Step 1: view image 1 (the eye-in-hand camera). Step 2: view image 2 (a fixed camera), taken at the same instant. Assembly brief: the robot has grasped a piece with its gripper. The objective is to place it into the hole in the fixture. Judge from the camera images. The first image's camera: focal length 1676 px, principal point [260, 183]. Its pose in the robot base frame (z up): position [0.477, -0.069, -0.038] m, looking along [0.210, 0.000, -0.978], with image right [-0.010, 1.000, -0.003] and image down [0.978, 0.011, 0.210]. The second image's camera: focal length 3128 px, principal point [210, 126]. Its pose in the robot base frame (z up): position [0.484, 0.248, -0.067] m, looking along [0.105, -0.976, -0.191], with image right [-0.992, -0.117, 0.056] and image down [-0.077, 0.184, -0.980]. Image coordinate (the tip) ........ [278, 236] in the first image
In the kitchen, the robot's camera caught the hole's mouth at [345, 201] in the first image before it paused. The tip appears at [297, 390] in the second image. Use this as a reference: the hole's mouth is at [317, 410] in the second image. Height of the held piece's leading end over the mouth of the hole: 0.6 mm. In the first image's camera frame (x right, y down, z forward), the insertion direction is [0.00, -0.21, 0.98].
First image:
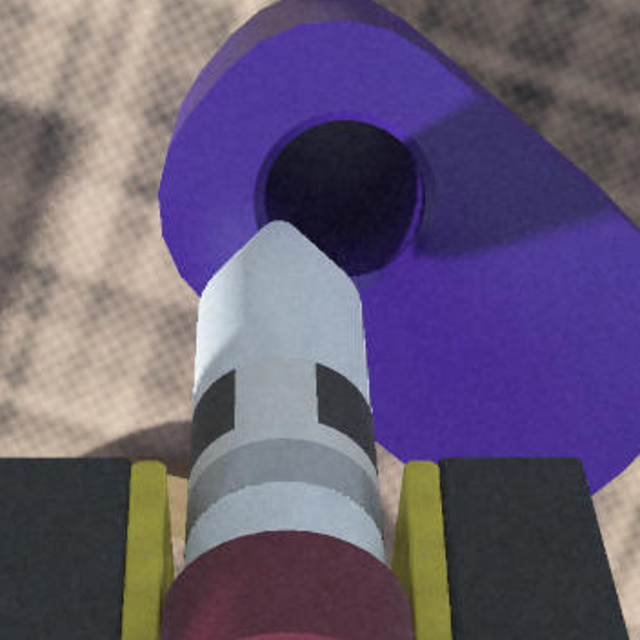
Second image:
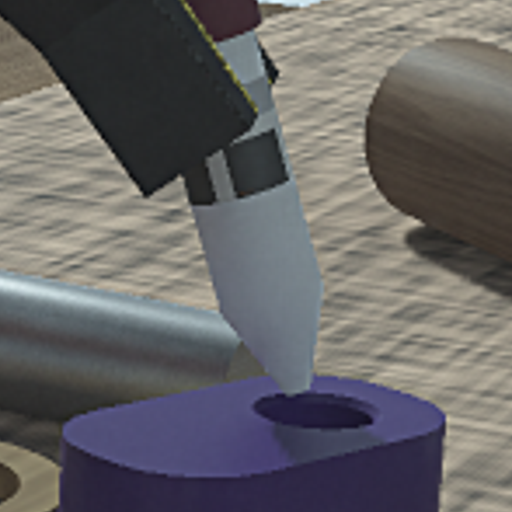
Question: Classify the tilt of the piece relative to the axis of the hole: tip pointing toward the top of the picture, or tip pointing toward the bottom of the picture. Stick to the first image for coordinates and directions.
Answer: up

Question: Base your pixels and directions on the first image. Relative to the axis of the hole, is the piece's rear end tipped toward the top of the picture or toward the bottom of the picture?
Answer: down

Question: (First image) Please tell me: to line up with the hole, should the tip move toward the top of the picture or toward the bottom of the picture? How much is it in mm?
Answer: up, 2.5 mm
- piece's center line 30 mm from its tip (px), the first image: [284, 517]
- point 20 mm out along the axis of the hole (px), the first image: [360, 273]
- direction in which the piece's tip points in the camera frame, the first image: [0.00, -0.51, 0.86]
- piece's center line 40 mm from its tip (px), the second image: [196, 24]
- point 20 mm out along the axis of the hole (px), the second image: [329, 221]
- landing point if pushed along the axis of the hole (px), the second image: [296, 395]
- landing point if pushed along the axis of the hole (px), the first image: [278, 235]

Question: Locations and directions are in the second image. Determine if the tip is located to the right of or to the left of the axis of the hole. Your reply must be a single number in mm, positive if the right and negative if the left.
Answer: -2.2
